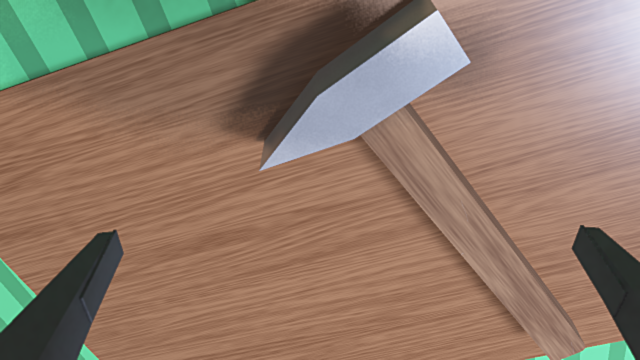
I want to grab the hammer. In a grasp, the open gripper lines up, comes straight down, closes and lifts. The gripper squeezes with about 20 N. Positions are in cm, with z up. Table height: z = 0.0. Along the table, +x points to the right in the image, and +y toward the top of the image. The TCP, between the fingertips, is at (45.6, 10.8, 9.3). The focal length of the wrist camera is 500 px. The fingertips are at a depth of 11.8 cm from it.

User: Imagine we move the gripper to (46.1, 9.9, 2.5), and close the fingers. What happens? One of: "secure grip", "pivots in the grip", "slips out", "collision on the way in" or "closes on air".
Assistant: closes on air

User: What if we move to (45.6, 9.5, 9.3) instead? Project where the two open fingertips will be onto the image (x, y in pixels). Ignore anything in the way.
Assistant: (132, 279) and (560, 275)

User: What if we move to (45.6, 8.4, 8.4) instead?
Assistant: (149, 283) and (537, 279)
